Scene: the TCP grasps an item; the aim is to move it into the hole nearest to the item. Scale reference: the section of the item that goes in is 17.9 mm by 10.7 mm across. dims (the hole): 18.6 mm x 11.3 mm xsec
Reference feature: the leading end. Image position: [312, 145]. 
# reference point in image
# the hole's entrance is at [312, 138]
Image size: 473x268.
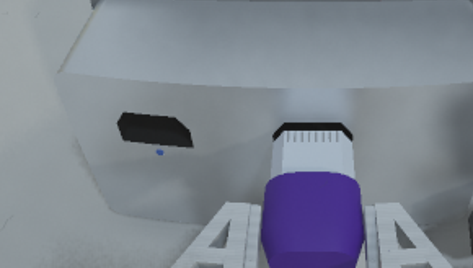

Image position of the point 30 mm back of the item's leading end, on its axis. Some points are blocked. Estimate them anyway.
[312, 254]
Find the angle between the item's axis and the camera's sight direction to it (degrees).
48°
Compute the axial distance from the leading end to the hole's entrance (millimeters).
1.9 mm
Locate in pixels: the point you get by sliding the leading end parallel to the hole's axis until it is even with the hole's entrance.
[312, 139]
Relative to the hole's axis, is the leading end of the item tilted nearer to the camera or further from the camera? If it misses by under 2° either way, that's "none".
further
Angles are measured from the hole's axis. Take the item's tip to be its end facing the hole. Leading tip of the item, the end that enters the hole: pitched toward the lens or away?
Away
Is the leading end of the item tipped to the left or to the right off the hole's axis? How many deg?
0°
